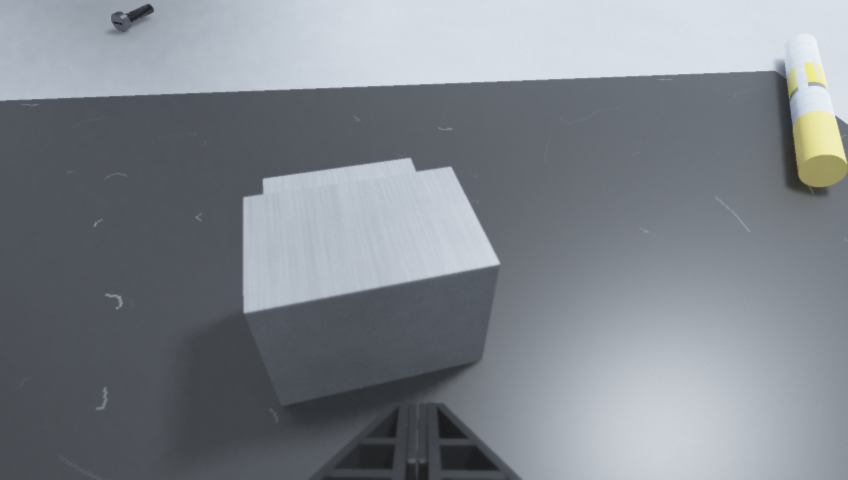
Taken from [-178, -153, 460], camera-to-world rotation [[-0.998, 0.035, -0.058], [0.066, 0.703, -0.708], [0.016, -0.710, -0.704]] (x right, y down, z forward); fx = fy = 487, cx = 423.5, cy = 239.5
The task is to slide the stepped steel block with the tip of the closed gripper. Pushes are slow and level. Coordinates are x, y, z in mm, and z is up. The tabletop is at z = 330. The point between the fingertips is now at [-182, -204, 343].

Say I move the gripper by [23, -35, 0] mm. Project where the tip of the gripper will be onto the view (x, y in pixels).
[331, 317]

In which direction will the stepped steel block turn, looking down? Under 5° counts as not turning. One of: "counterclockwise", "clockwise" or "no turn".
clockwise
